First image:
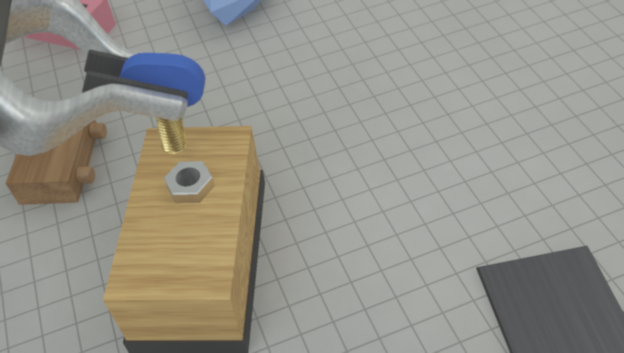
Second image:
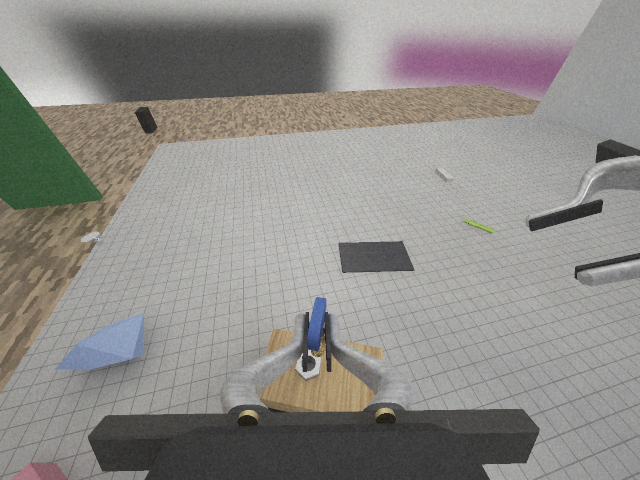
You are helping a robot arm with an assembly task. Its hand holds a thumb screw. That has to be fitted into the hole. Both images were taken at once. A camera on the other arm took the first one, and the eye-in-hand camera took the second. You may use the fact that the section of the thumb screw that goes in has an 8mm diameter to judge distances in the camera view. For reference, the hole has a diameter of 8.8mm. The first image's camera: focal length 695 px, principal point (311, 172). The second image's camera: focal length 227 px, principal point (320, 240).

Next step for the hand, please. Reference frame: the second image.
Swing the thumb screw's upper end 6° nearer to the camera, pivoting on its tip. Shift the thumb screw 5.5 mm to the left. Then push it straight in.
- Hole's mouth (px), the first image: (187, 176)
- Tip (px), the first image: (173, 145)
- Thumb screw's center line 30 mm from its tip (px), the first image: (161, 73)
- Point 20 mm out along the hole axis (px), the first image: (175, 137)
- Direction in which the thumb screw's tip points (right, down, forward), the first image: [-0.03, 0.66, 0.75]
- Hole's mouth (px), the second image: (308, 363)
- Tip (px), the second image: (317, 350)
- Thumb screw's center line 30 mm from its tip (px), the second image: (317, 319)
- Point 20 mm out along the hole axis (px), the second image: (307, 351)
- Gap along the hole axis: 22.1 mm
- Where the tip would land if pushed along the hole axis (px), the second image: (317, 363)
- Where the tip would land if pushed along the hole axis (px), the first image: (187, 188)
